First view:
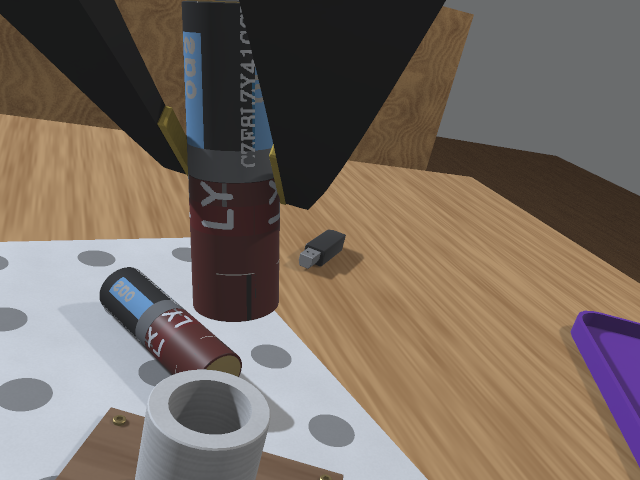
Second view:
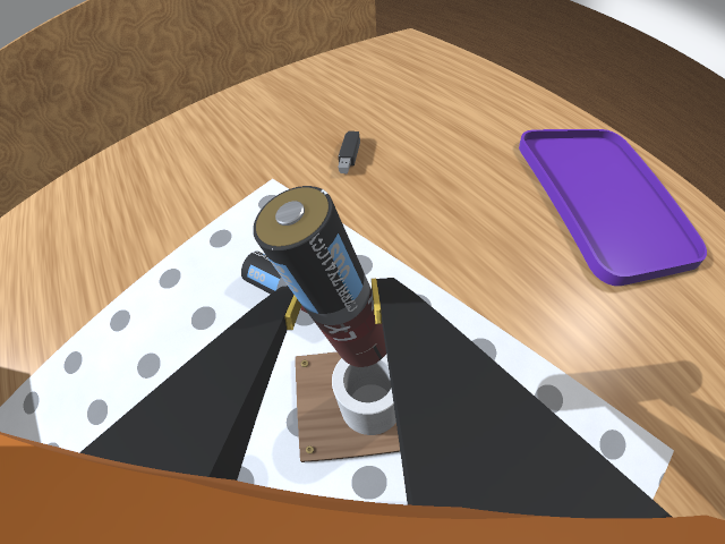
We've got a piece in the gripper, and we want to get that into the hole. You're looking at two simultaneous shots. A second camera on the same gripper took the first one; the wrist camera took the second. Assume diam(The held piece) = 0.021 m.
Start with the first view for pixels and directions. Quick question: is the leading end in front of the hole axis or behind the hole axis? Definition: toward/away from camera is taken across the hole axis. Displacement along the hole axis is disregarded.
behind
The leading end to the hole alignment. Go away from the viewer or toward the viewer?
toward
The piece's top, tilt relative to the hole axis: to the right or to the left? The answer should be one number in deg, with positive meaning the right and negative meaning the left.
-11
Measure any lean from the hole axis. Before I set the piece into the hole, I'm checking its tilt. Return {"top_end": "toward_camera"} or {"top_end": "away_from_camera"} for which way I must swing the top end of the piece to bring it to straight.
{"top_end": "toward_camera"}
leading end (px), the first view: [236, 303]
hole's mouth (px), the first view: [210, 405]
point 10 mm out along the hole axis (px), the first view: [217, 373]
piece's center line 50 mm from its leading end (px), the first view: [233, 98]
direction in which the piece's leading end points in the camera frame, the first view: [-0.04, 0.94, 0.33]
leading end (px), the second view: [364, 341]
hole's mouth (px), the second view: [368, 379]
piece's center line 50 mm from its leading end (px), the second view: [318, 263]
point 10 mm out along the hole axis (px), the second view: [367, 370]
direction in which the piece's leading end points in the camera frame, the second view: [0.26, 0.57, 0.78]
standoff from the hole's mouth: 29 mm
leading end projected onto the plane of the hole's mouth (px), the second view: [367, 370]
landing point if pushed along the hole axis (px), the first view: [216, 396]
